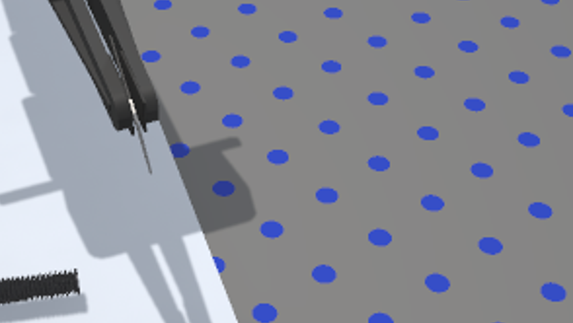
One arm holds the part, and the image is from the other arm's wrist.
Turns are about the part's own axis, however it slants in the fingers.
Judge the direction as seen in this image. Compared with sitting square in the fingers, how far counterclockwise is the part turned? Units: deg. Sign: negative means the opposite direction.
9
